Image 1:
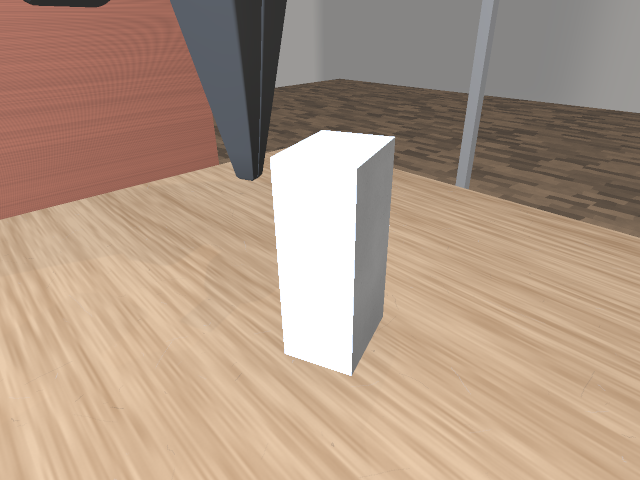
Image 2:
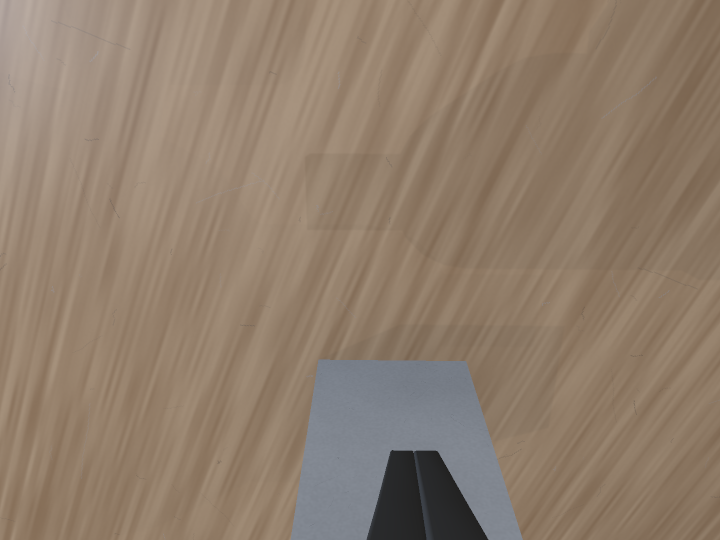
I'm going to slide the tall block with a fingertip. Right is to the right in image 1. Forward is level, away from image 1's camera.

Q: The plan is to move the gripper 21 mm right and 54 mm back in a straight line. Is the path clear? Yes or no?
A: No
